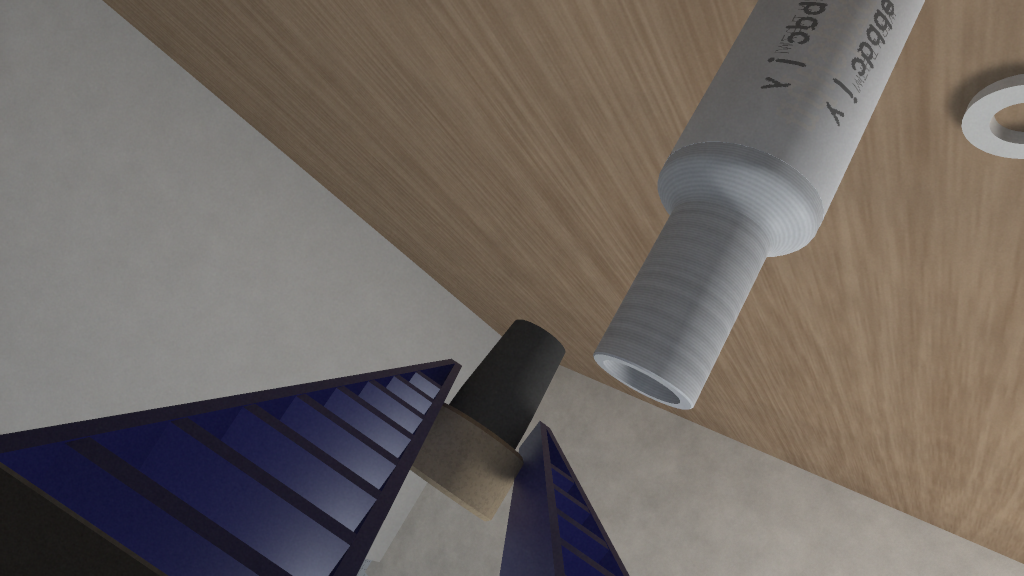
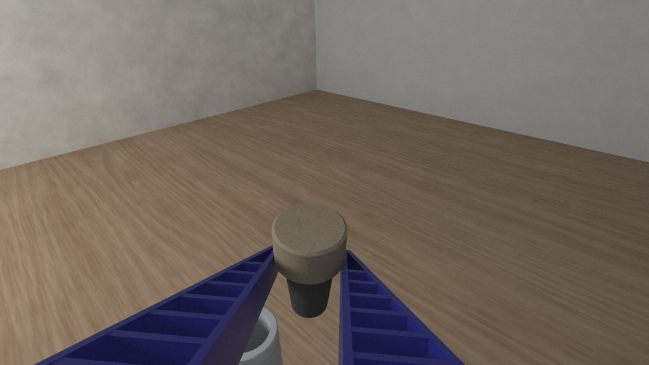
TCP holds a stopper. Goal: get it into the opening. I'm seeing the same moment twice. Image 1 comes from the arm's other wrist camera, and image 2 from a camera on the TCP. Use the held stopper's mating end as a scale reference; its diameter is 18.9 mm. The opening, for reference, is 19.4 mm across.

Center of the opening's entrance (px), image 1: (640, 382)
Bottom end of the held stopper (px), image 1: (539, 337)
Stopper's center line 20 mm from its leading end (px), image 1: (497, 403)
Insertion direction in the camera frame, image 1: [0.51, -0.83, 0.24]
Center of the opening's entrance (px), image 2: (245, 330)
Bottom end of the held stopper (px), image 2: (309, 301)
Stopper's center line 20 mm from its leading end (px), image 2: (309, 270)
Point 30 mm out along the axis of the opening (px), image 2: (233, 273)
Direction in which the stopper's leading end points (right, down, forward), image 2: [-0.03, 0.81, 0.58]
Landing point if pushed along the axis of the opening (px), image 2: (309, 303)
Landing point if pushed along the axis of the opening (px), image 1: (541, 333)

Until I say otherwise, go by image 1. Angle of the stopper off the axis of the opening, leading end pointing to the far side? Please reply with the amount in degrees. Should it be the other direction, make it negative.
7.1

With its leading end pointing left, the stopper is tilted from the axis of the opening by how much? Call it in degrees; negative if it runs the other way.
-1.6

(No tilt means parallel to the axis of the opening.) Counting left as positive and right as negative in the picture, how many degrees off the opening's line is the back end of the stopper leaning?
1.6°

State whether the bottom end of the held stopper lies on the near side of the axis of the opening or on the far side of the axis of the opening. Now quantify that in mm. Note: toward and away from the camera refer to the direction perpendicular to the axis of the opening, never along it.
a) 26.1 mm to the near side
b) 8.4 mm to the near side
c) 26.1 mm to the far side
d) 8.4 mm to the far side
d

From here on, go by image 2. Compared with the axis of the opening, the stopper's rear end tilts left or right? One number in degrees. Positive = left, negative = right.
-1.2
